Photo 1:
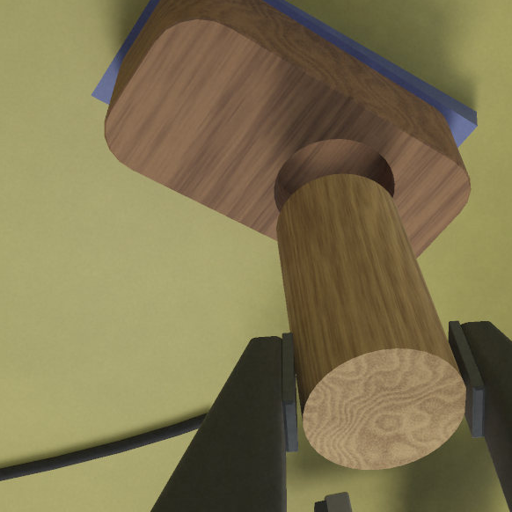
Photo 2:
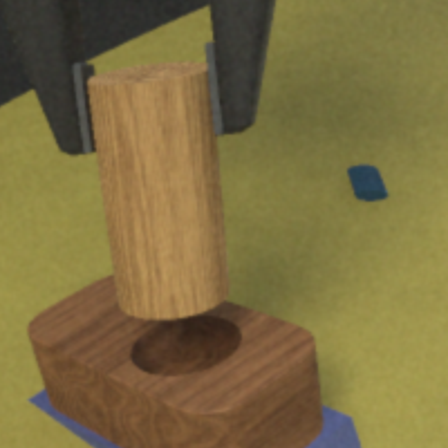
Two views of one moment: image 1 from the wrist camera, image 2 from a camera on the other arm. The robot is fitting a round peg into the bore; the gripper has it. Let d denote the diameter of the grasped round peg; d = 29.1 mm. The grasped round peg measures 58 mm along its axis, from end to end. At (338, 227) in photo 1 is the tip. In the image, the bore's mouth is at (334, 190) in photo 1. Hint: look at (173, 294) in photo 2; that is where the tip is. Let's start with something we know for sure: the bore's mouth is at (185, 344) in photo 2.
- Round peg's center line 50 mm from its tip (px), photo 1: (377, 380)
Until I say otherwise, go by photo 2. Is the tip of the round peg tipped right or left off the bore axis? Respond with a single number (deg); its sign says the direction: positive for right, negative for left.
-4
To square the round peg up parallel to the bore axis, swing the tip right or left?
Right
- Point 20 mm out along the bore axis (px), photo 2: (172, 278)
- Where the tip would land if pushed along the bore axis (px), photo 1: (332, 190)
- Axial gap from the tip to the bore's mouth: 1.5 cm
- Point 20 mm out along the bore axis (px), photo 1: (342, 240)
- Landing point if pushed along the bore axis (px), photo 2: (184, 343)
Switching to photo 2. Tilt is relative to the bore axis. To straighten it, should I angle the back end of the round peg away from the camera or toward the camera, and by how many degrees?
Toward the camera, 3 degrees
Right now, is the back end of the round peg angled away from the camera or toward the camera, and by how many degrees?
Away from the camera, 3 degrees
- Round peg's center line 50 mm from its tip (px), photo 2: (152, 104)
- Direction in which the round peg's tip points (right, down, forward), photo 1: [-0.14, -0.50, 0.86]
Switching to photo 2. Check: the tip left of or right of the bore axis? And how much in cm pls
0.0 cm
